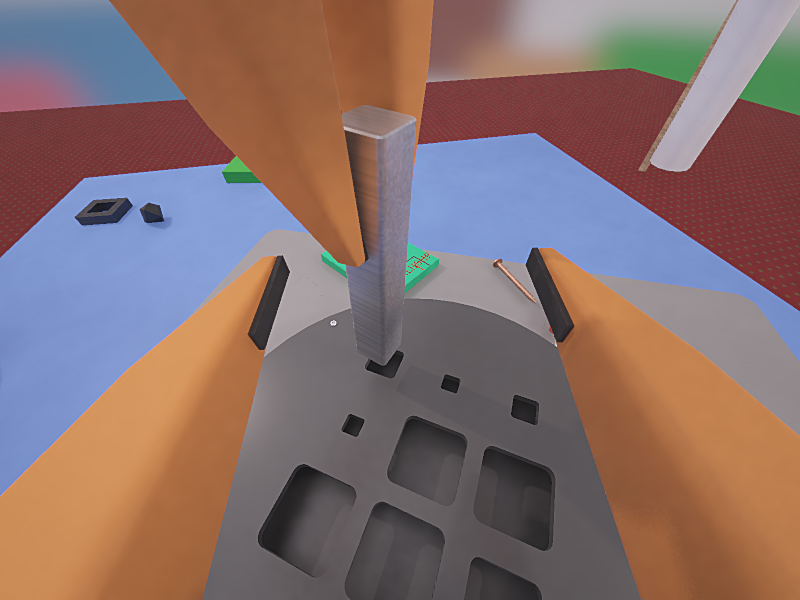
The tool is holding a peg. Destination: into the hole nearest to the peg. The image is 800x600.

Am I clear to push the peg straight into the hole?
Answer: Not yet. Swing the peg's back end 3 degrees left, pivoting on its tip. Twist it 9 degrees counterclockwise, as seen from its back end. Shift the peg 2.1 mm right and 4.1 mm to the far side. Then slide it straight in.

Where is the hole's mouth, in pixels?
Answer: (384, 360)

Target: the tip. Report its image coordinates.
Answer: (379, 346)

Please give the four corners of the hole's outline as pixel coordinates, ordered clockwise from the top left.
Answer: (376, 343), (405, 352), (393, 379), (363, 368)

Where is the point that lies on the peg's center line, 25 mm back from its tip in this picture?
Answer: (378, 314)

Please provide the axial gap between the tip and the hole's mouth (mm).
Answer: 20.4

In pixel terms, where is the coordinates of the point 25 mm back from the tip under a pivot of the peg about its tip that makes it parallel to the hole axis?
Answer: (375, 314)
